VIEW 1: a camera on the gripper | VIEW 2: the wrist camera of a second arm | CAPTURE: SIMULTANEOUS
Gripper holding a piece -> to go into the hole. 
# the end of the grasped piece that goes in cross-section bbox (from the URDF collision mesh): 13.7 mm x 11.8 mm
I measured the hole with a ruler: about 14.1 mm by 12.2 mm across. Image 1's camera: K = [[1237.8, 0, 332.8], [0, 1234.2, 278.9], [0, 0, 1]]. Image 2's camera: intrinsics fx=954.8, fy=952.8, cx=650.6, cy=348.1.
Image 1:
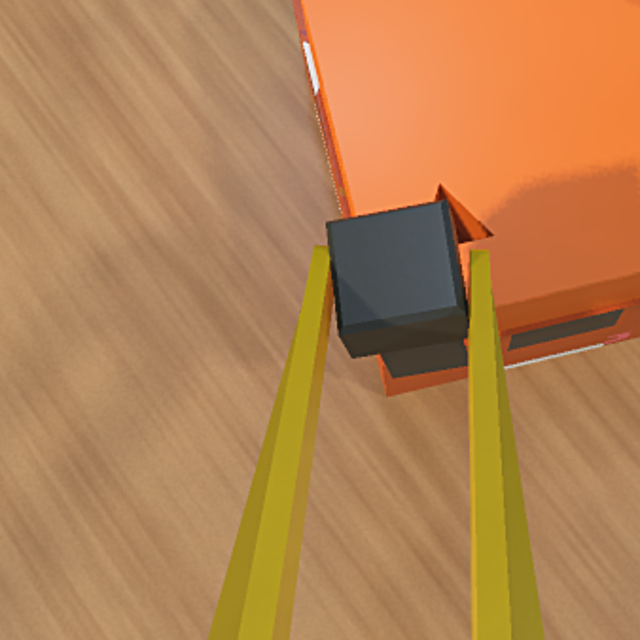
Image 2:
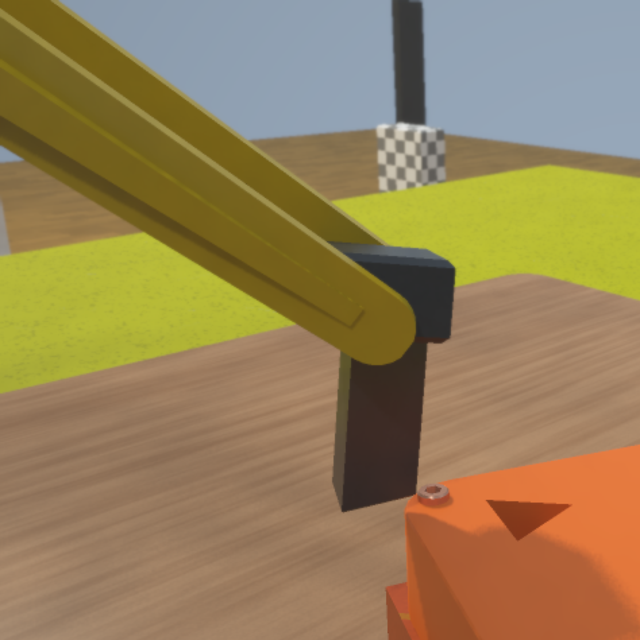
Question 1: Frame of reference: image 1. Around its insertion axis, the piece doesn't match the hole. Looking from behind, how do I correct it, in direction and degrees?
Counter-clockwise by 6°

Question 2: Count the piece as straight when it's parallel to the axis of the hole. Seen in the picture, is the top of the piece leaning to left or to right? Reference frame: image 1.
left

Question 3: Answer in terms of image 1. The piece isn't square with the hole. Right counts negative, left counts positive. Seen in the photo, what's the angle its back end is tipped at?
9°

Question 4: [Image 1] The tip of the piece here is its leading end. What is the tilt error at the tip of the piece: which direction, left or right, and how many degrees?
Right, 9°

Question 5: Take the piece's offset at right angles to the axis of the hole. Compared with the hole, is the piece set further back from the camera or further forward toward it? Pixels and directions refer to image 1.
Further forward

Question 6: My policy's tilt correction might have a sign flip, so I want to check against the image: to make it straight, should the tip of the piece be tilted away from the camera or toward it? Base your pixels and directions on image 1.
The tip should be tilted away from the camera.

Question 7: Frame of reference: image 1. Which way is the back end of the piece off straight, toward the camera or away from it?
Away from the camera, by 6°.

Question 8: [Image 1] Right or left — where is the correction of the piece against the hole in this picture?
Right
